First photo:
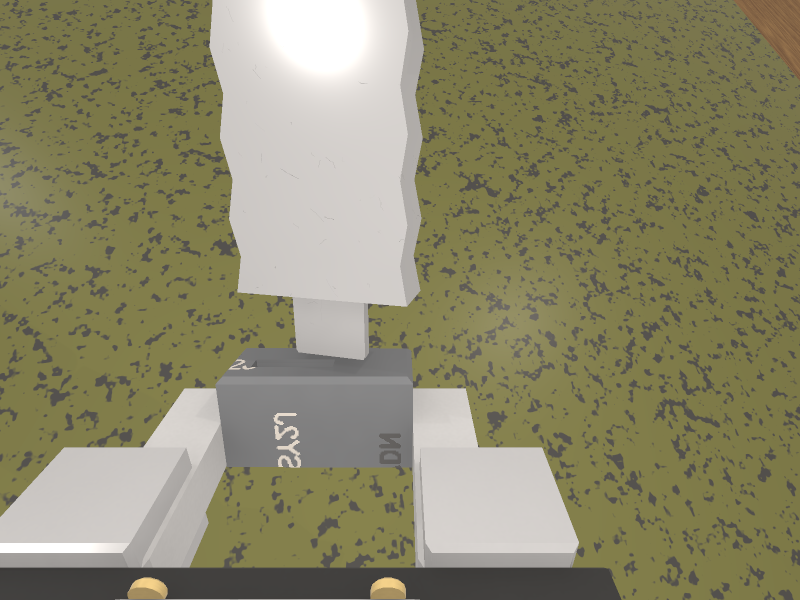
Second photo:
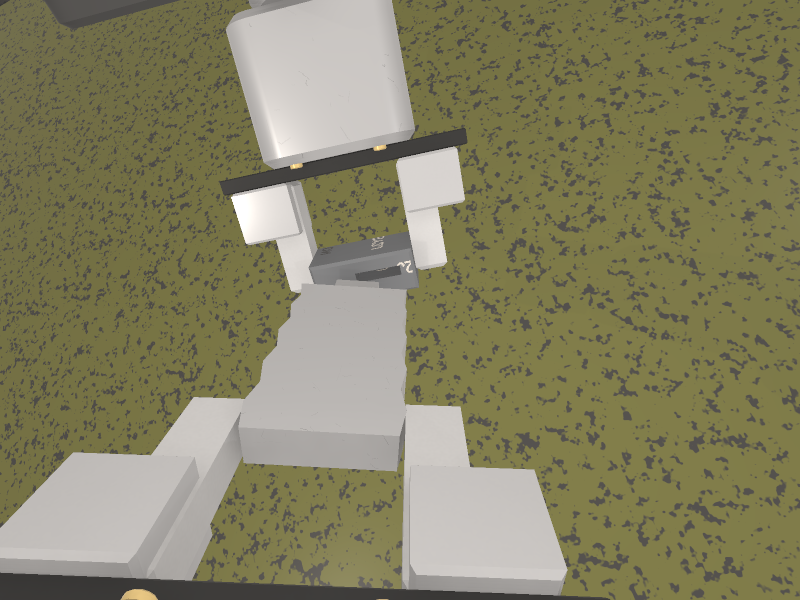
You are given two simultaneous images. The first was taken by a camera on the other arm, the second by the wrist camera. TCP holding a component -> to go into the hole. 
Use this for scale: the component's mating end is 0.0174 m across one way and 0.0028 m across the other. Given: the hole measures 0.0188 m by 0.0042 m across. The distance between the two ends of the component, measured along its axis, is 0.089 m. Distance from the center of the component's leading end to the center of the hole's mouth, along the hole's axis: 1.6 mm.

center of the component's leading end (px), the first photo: (332, 353)
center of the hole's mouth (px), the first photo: (293, 363)
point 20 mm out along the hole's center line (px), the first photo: (287, 280)
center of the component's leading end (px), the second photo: (358, 283)
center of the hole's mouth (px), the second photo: (378, 274)
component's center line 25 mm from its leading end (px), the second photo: (351, 313)
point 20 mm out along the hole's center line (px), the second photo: (375, 296)
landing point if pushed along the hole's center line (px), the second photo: (358, 281)
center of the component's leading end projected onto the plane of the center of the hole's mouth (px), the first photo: (332, 359)

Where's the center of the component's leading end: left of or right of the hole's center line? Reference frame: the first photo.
right

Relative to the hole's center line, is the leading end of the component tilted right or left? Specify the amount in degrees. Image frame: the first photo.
0°

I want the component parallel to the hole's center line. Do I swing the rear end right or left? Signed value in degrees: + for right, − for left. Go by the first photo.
0

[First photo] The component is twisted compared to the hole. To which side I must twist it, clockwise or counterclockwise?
Counterclockwise

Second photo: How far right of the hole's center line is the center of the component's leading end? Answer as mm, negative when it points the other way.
-7.5

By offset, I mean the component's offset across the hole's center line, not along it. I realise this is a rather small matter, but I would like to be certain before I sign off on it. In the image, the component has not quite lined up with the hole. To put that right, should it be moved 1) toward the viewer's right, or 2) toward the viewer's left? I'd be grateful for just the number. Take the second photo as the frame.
1
